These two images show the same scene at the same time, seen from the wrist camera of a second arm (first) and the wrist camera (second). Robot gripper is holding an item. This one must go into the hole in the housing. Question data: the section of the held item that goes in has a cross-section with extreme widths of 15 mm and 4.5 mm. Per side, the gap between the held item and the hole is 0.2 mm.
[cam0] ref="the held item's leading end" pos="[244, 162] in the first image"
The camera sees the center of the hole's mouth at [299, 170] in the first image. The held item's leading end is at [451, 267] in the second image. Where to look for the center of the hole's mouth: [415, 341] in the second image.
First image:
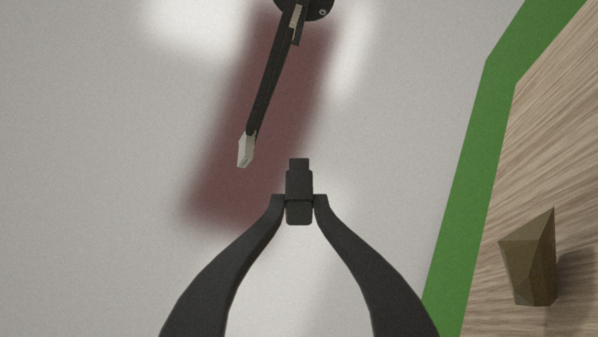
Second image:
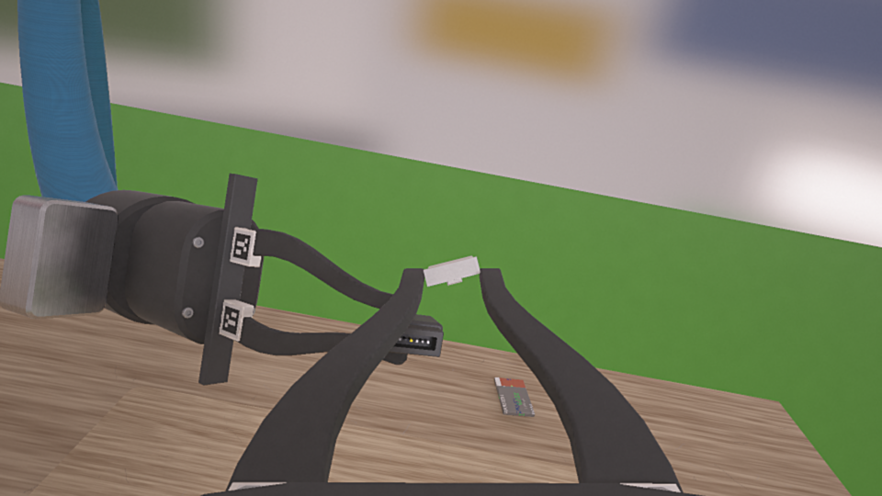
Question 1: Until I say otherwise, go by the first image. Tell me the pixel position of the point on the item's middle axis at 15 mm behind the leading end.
[247, 136]
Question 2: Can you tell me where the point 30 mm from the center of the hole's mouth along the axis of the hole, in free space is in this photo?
[299, 124]
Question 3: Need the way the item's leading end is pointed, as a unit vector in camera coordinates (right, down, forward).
[-0.03, 0.93, -0.38]
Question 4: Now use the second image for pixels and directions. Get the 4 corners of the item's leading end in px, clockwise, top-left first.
[428, 266], [472, 255], [475, 268], [431, 279]
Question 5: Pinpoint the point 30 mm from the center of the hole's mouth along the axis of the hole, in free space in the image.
[433, 364]
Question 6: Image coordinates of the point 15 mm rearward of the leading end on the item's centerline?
[451, 271]
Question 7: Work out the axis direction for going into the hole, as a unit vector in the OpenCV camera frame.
[-0.23, -0.05, 0.97]
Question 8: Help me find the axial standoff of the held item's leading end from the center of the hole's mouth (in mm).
9 mm
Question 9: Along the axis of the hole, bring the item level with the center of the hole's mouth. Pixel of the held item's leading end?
[445, 265]
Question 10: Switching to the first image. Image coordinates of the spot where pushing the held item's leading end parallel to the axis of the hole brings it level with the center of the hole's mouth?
[243, 177]
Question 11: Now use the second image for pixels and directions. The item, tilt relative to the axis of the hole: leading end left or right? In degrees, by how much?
Right, 14.4 deg
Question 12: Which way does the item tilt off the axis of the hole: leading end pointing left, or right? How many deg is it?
Right, 14.4 deg
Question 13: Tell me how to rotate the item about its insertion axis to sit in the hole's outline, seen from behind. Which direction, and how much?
Clockwise, 23.2 degrees
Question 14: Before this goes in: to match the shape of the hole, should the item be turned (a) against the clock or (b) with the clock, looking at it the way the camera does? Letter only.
b
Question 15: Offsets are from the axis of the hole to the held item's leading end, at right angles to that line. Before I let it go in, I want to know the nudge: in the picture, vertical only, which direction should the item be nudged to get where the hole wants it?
Down
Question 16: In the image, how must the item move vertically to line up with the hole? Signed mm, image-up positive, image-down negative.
-26 mm
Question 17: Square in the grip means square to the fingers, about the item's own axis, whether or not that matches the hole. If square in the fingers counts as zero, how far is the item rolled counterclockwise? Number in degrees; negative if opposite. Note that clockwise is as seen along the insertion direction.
13.9
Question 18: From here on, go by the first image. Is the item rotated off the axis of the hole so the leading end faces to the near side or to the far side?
Far side
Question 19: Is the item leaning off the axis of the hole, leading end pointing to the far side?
Yes
